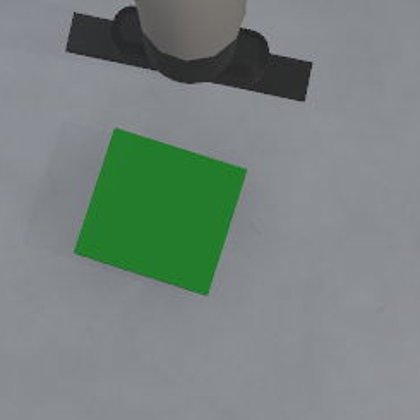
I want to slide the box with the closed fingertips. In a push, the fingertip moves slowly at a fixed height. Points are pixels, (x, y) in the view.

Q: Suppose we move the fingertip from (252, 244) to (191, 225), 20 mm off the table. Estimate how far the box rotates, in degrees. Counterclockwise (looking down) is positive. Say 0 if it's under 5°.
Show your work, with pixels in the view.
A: In the view, it goes mostly left.
The center of mass is at (161, 213).
The push's line passes through the center of mass.
Pushing left, through the center of mass, slides it with almost no turn.
Answer: 0
